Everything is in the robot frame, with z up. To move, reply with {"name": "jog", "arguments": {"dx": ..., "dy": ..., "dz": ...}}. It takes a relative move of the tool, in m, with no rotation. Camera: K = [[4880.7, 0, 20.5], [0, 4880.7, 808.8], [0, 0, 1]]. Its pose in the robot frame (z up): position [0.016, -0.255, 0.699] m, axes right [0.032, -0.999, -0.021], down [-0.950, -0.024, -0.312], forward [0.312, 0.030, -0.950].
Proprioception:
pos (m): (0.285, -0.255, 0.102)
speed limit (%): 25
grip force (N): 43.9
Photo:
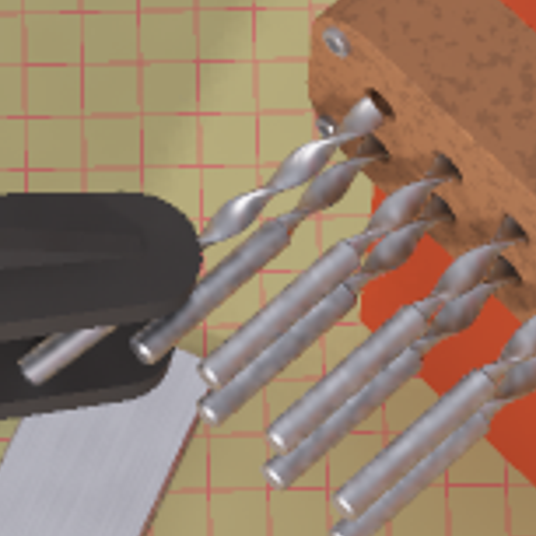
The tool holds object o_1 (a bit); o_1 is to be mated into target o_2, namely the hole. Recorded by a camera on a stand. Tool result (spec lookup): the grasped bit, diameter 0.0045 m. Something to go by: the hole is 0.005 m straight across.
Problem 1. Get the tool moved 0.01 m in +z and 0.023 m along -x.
{"name": "jog", "arguments": {"dx": -0.023, "dy": 0.000, "dz": 0.010}}
